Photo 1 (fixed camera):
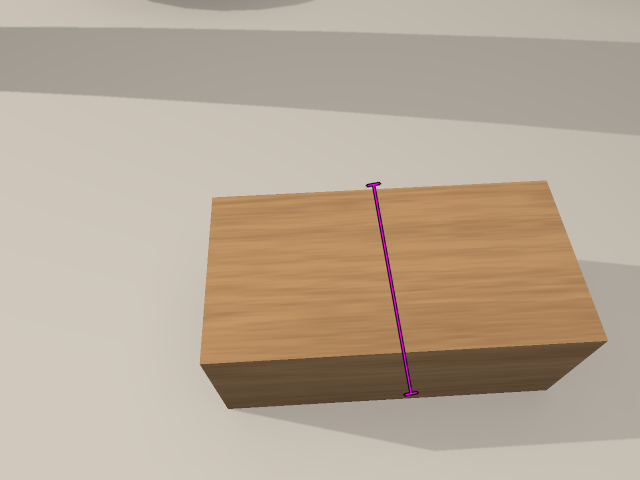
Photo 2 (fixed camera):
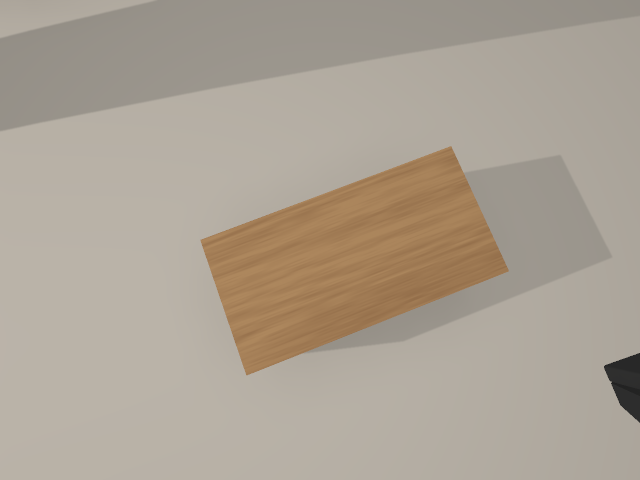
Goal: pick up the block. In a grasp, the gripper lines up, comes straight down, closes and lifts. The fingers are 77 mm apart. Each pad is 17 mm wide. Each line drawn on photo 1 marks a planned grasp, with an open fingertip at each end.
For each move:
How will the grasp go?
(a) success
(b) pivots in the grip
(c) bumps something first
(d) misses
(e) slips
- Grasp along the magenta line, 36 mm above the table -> a
